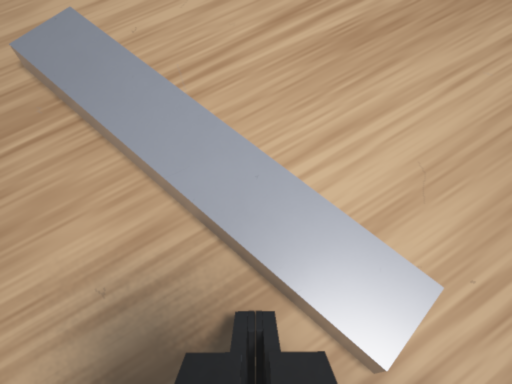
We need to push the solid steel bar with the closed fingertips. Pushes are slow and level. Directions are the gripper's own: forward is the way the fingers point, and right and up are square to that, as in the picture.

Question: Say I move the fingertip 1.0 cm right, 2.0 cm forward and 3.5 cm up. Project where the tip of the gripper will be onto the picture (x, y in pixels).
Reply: (279, 230)

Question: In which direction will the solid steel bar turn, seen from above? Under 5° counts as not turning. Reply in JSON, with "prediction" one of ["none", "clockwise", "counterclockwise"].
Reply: {"prediction": "counterclockwise"}
